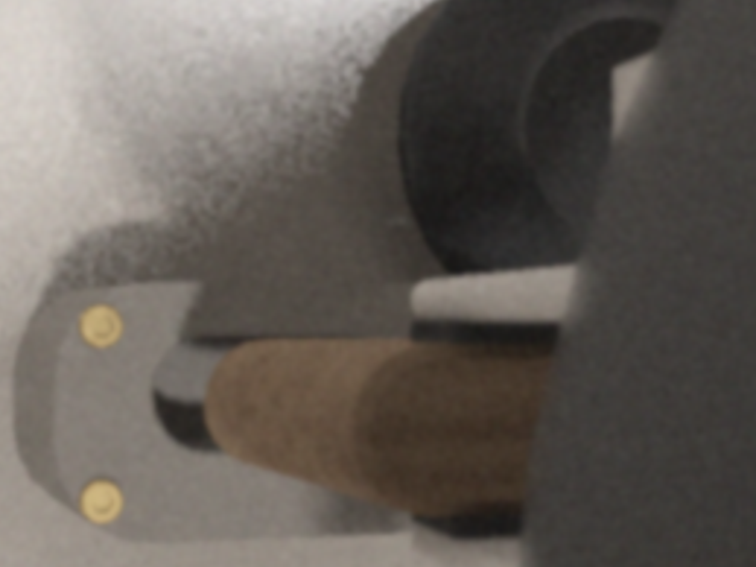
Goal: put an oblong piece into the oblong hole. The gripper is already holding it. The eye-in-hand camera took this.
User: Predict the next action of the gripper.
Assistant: It's lined up and straight, so guide it straight in.

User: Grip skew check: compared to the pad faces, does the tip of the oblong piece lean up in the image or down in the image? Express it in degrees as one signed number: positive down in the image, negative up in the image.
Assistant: 0
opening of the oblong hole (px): [280, 393]
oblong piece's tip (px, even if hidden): [340, 401]
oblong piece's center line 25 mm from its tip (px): [418, 412]
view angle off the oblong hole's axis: 16 degrees
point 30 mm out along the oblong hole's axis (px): [355, 403]
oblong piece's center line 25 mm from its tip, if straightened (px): [418, 412]
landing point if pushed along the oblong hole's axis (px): [278, 392]
